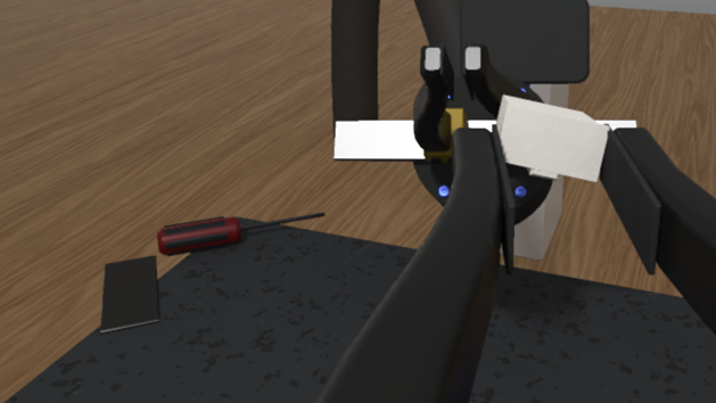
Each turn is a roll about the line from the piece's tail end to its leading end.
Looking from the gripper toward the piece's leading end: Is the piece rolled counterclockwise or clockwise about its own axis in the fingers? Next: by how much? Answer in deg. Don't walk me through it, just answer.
12.2° clockwise

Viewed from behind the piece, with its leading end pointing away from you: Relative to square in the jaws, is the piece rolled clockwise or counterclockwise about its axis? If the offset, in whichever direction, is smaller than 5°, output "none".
clockwise
